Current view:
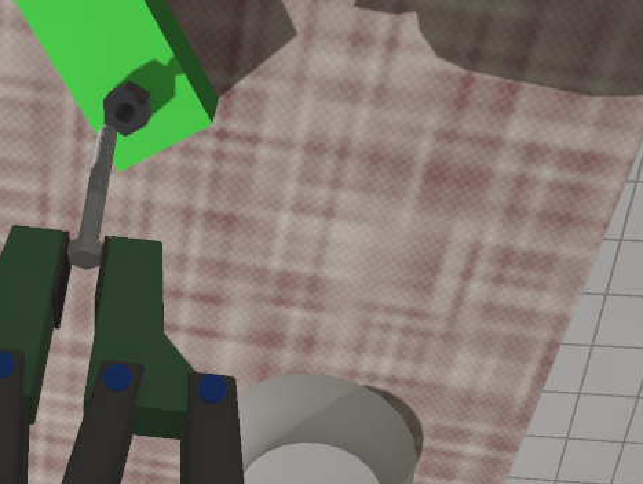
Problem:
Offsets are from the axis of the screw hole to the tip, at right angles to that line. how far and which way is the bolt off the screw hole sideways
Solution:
2.1 mm left

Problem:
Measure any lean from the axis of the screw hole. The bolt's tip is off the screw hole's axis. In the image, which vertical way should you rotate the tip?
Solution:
Down

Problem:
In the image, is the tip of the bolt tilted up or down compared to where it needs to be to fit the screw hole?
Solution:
up

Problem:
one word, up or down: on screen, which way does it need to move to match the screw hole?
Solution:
up
